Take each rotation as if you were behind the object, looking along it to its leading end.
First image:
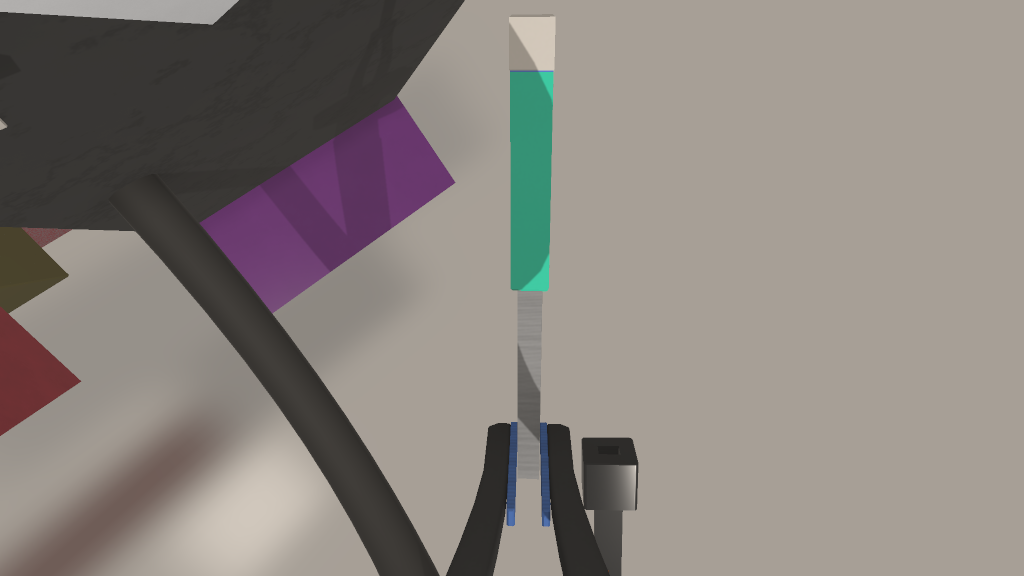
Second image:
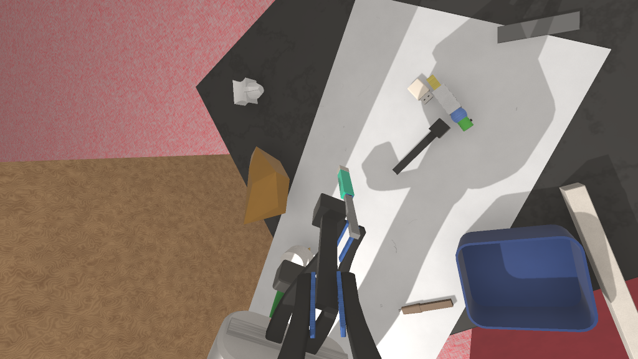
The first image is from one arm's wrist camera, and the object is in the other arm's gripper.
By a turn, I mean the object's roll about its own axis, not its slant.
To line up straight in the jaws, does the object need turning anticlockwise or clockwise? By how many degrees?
Anticlockwise, 24°
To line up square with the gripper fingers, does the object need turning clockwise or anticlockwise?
Anticlockwise
